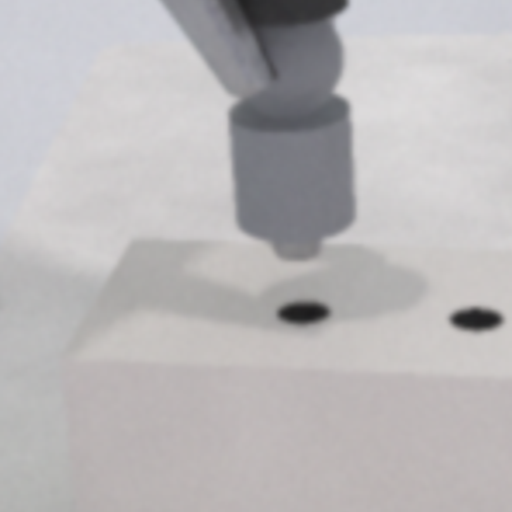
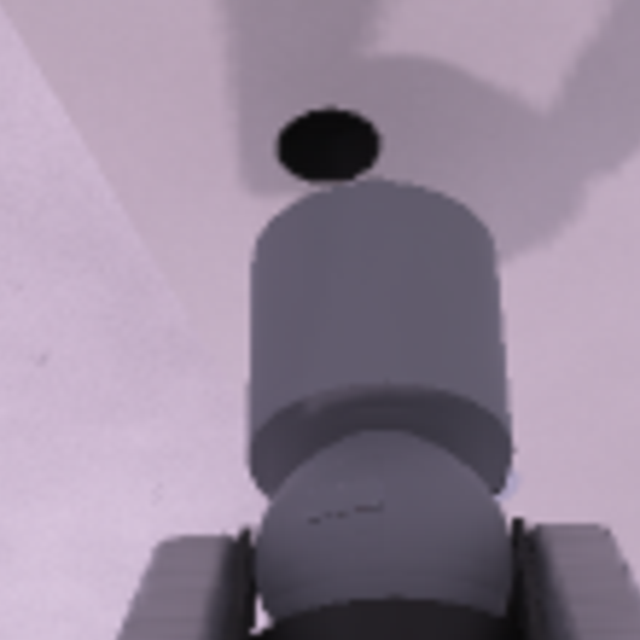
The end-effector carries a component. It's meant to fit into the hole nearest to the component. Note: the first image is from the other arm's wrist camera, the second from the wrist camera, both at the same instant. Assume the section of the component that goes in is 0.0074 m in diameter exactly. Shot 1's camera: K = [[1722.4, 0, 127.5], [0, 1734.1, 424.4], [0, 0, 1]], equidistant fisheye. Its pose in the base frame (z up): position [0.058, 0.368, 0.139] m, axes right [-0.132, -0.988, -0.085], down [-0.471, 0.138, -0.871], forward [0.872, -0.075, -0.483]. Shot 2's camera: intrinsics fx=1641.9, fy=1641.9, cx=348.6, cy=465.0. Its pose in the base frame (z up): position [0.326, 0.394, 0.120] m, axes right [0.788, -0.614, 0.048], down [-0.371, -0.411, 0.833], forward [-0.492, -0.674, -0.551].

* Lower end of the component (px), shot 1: (298, 251)
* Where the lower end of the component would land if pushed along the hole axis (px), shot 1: (300, 302)
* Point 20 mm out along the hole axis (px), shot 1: (297, 180)
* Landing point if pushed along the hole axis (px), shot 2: (366, 128)

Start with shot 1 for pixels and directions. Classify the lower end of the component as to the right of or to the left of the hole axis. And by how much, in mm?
0.4 mm left

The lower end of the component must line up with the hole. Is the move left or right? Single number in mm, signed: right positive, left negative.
0.4
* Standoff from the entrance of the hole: 8.0 mm
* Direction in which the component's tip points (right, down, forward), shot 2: [-0.02, -0.83, 0.55]

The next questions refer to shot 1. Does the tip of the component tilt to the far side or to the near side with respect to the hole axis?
Far side

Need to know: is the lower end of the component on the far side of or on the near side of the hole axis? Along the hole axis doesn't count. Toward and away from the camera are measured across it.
Far side

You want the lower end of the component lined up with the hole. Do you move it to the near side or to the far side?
Near side
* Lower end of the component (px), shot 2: (372, 210)
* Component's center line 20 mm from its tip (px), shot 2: (379, 444)
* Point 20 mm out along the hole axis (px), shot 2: (340, 363)
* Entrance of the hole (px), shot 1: (303, 312)
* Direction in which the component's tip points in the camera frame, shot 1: [0.10, 0.86, 0.51]
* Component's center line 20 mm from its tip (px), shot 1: (289, 118)
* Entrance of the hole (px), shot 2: (328, 147)

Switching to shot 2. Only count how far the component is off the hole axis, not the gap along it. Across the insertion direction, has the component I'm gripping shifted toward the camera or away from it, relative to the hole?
It has shifted toward the camera.

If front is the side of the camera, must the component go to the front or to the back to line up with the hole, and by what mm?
To the back, 1.7 mm.
